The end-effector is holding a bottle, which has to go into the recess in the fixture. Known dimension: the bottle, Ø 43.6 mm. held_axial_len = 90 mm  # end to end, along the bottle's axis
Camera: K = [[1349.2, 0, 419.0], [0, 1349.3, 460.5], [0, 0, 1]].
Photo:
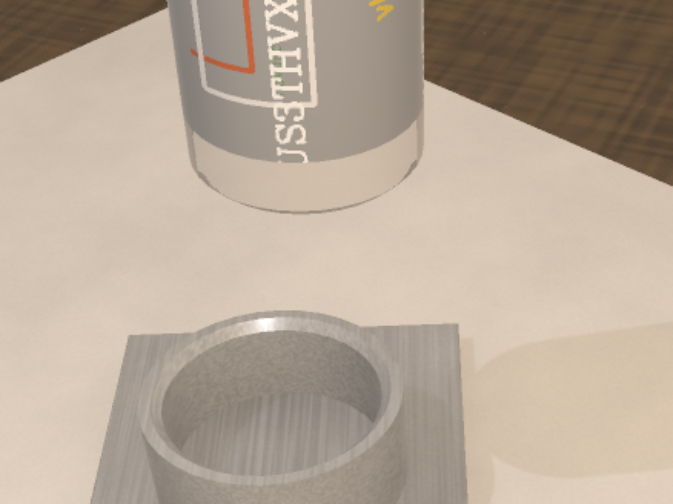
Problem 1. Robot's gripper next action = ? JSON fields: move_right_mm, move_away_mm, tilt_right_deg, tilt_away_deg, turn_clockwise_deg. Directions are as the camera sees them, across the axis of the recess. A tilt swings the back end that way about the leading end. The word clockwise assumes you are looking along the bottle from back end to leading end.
{"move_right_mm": -12.8, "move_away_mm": -14.0, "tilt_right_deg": -2, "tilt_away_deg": 1, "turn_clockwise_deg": 0}
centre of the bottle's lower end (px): (307, 153)
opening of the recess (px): (270, 391)
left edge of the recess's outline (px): (159, 404)
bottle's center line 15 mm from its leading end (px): (302, 81)
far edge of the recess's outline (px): (264, 324)
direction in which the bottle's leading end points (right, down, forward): [0.00, 0.71, 0.70]
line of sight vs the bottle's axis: 58.4°
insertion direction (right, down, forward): [0.04, 0.72, 0.69]
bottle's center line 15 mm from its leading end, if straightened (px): (299, 80)
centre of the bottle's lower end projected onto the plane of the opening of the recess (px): (327, 341)
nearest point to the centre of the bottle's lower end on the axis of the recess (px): (242, 201)
